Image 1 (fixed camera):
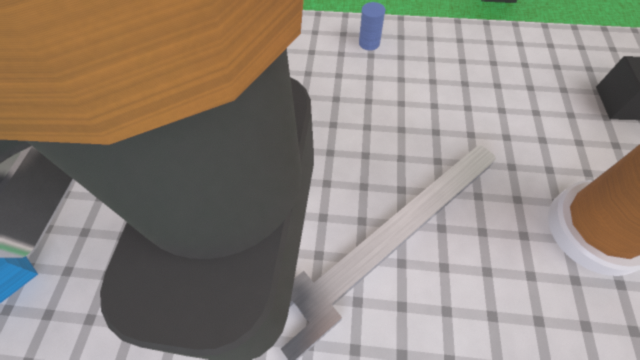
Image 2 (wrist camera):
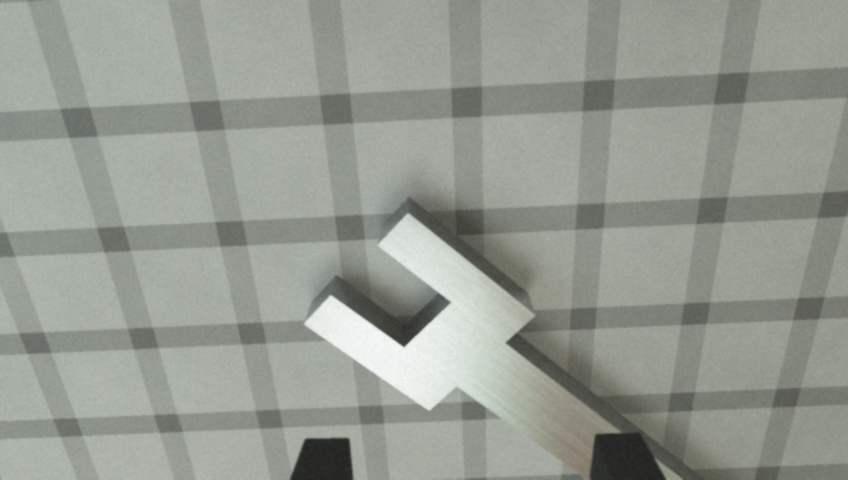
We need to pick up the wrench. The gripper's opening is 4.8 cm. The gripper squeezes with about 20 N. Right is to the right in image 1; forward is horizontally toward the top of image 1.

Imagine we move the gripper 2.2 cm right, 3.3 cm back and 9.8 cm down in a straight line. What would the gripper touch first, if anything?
The wrench
